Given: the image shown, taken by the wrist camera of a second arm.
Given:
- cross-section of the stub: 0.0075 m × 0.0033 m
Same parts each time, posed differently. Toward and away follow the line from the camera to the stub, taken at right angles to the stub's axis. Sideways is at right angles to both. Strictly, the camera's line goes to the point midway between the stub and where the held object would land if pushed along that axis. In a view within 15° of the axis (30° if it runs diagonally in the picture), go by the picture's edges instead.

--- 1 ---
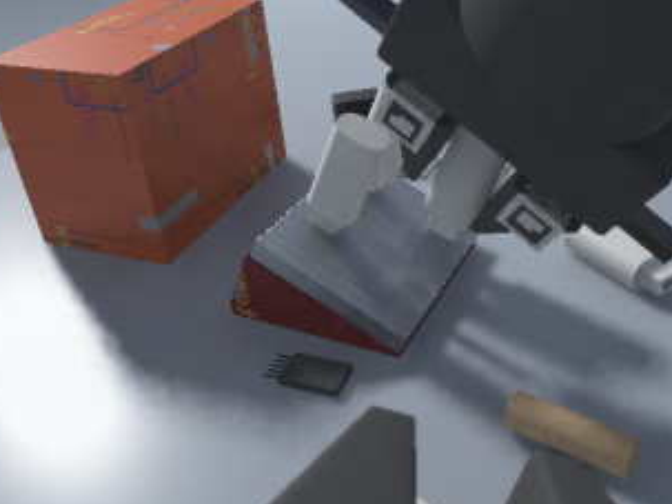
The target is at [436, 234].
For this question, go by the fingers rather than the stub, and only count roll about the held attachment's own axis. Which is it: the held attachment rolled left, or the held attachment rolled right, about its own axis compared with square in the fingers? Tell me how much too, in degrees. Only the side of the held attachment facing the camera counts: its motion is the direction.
right, 1°
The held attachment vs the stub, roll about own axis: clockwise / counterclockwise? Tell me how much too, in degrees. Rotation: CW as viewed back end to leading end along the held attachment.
0°
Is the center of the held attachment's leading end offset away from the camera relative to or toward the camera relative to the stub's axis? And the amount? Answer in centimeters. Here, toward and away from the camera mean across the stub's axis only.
away, 0.08 cm
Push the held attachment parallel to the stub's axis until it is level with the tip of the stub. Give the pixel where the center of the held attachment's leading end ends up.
[439, 235]
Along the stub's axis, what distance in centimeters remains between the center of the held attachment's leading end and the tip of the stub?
0.30 cm

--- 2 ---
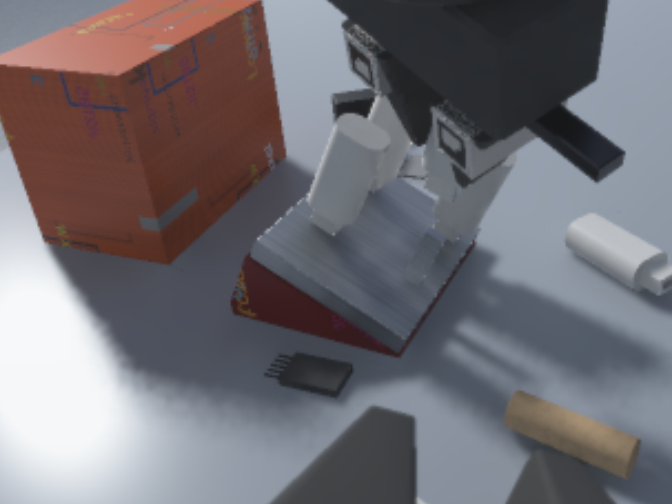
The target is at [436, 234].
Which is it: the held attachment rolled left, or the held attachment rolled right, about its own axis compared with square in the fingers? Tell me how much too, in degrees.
right, 24°
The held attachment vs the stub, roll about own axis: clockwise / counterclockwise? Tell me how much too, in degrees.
clockwise, 2°
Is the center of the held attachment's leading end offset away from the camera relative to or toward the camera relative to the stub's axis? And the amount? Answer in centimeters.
away, 0.05 cm
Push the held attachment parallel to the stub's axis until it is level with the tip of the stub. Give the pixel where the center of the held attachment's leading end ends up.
[423, 226]
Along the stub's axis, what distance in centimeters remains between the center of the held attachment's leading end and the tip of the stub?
1.82 cm

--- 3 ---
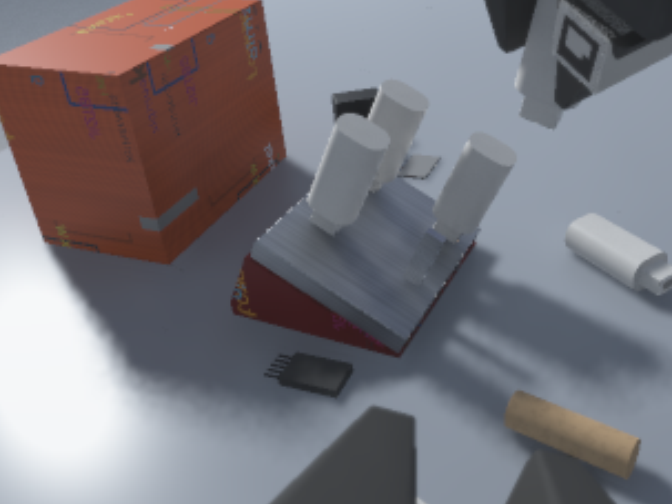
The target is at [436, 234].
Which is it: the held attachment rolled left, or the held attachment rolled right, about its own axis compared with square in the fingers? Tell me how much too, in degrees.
right, 28°
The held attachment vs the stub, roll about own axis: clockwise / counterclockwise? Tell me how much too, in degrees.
clockwise, 1°
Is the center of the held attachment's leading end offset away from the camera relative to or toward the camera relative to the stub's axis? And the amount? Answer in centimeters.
toward, 0.65 cm
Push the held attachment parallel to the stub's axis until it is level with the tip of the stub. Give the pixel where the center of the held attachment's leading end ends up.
[457, 259]
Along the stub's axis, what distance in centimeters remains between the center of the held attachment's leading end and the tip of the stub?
6.58 cm

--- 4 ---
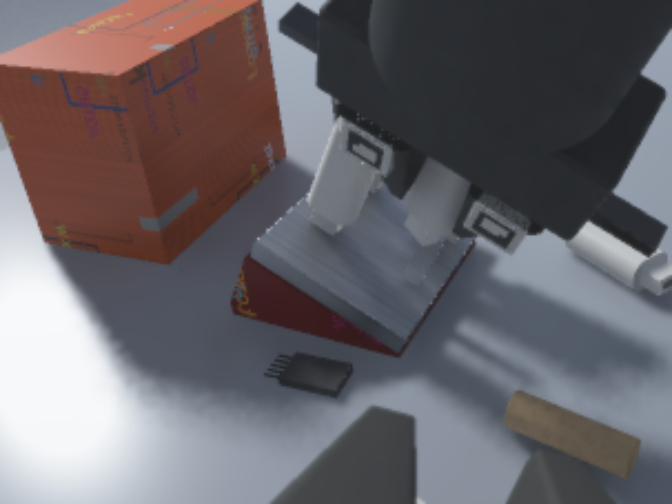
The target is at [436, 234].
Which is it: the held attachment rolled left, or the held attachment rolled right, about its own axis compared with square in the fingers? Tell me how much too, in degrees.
left, 26°
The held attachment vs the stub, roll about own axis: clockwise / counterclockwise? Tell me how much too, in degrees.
clockwise, 26°
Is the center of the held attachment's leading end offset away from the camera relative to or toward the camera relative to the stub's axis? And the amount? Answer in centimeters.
toward, 0.77 cm
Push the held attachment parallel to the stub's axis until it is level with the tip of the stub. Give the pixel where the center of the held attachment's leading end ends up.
[416, 240]
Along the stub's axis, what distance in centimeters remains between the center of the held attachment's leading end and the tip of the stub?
0.34 cm

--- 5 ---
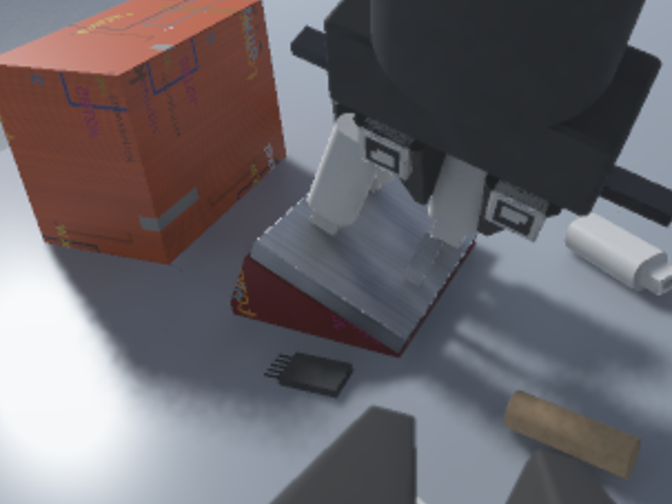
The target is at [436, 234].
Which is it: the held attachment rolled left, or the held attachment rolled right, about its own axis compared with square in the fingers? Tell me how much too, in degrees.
0°
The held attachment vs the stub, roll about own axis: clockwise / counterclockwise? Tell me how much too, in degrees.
0°
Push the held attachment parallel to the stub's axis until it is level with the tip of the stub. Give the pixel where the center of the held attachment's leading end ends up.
[447, 239]
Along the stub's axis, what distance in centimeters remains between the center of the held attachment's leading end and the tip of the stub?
0.09 cm

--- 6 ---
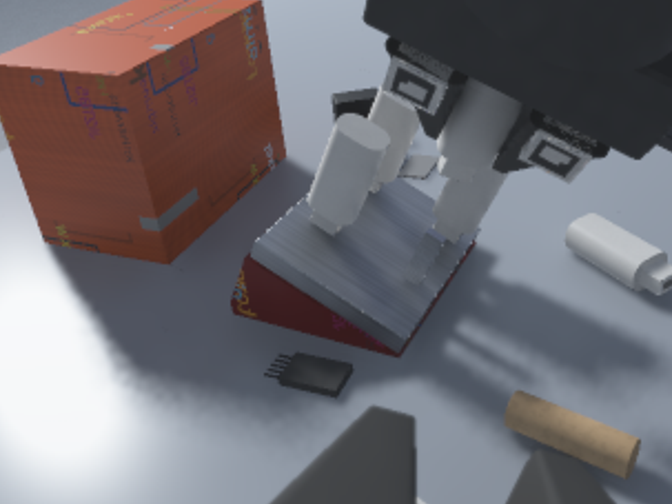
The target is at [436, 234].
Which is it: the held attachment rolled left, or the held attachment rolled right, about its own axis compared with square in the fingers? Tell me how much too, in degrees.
right, 20°
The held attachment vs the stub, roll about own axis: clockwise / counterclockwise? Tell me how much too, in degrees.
counterclockwise, 28°
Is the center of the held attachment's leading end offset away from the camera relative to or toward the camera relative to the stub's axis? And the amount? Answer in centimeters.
away, 0.28 cm
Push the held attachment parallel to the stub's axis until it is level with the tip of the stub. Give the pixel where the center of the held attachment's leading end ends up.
[426, 224]
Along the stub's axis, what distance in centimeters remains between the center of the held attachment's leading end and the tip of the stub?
2.60 cm

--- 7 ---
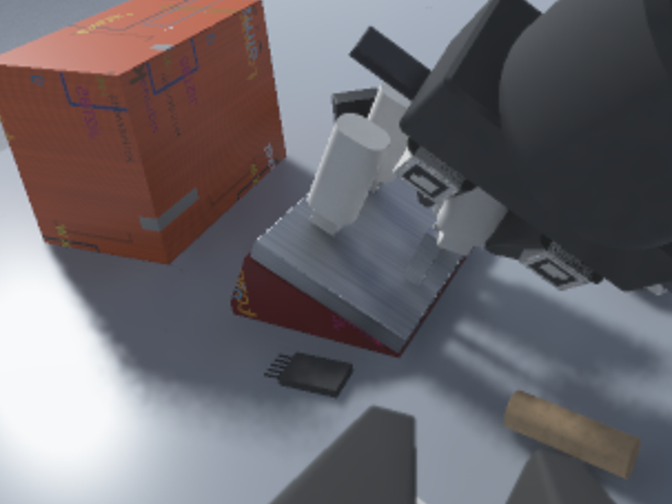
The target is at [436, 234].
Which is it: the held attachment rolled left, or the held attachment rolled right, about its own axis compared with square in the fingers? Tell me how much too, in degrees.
right, 9°
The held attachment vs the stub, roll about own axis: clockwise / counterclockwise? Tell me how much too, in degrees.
counterclockwise, 20°
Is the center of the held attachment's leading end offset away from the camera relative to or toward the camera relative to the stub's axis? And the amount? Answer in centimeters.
toward, 0.08 cm
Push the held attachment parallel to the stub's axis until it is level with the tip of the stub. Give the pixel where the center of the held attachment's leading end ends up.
[452, 245]
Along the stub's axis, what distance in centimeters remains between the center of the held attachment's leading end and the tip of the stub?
0.03 cm
